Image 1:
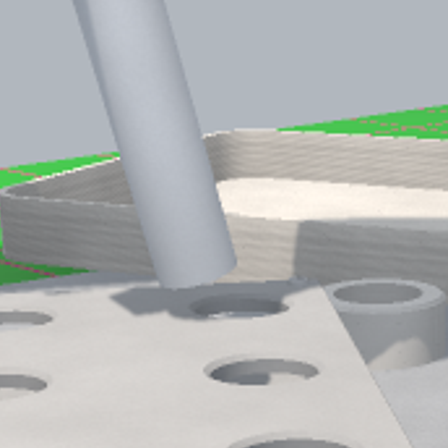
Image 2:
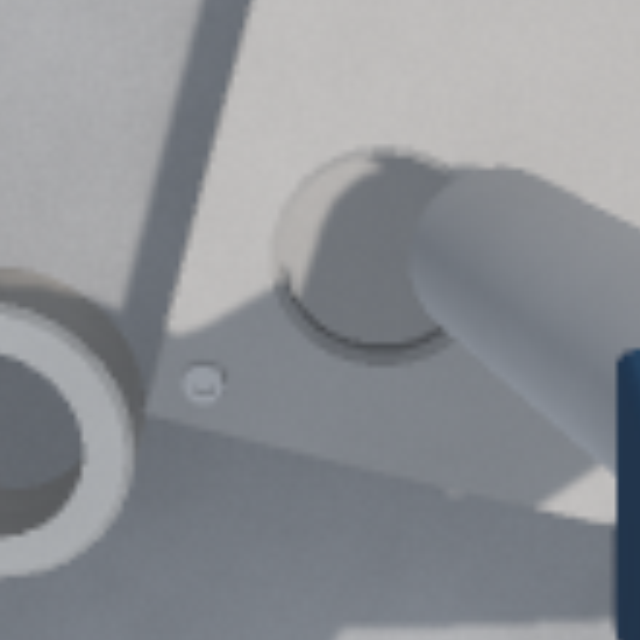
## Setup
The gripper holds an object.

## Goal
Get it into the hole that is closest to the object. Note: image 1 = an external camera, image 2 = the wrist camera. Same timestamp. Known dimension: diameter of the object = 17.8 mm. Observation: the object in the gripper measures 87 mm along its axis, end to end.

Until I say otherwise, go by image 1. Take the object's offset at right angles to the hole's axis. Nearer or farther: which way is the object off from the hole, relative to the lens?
Nearer
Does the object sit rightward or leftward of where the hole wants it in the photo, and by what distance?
Leftward, 9 mm
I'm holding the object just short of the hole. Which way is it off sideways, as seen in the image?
Left.
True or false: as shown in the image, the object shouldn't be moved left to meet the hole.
True
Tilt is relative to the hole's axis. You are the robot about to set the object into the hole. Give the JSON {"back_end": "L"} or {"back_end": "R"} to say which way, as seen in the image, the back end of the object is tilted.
{"back_end": "L"}
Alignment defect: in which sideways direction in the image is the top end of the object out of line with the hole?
Left
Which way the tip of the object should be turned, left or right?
It should be turned to the left.
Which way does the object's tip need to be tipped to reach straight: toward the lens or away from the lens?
Toward the lens, by 6°.
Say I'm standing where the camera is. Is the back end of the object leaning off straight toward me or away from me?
Toward
